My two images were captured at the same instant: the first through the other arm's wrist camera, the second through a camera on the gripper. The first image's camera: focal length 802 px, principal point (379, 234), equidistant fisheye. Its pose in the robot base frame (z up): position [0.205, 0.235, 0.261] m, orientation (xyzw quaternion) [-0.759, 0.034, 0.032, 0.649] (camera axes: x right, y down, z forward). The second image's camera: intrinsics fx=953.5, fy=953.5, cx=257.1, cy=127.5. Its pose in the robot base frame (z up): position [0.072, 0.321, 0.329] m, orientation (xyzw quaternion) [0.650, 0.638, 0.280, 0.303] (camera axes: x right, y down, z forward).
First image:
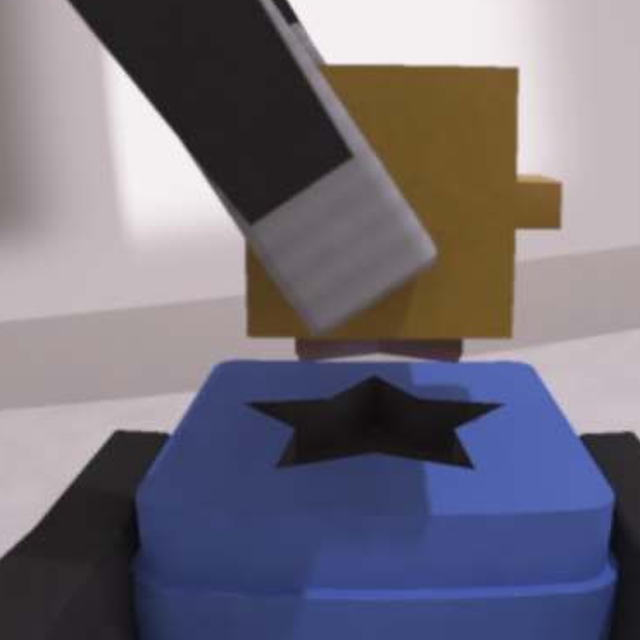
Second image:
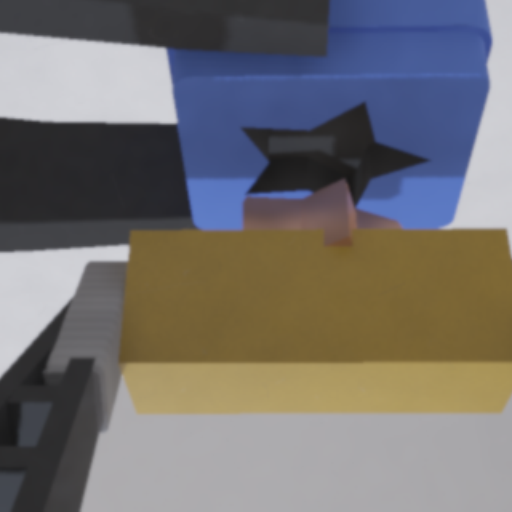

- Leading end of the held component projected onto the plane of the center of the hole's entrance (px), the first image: (378, 427)
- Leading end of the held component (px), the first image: (378, 335)
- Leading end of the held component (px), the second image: (314, 221)
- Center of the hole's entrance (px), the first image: (374, 420)
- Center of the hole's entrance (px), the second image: (326, 161)
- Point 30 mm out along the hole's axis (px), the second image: (333, 321)
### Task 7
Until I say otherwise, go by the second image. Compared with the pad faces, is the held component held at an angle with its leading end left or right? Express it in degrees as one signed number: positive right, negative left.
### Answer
0
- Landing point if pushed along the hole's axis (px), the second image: (312, 163)
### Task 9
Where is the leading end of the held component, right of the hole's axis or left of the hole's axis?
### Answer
Left
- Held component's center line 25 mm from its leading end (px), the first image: (380, 118)
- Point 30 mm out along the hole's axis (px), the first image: (375, 176)
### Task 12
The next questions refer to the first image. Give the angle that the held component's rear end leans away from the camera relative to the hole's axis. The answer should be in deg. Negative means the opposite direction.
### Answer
0
